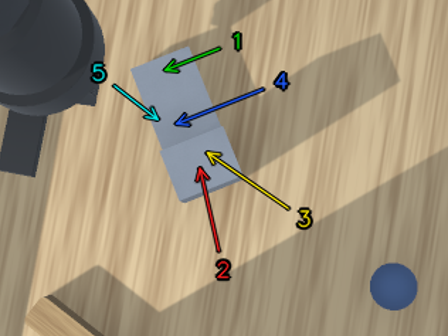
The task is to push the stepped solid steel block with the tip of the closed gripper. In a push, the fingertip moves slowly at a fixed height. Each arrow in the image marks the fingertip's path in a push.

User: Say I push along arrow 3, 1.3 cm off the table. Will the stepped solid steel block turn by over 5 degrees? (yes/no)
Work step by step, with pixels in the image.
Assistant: The push goes from (288, 208) to (207, 152).
In the image, it goes mostly left.
The center of mass is at (193, 143).
The push's line passes through the center of mass.
Pushing left, through the center of mass, slides it with almost no turn.
Answer: no
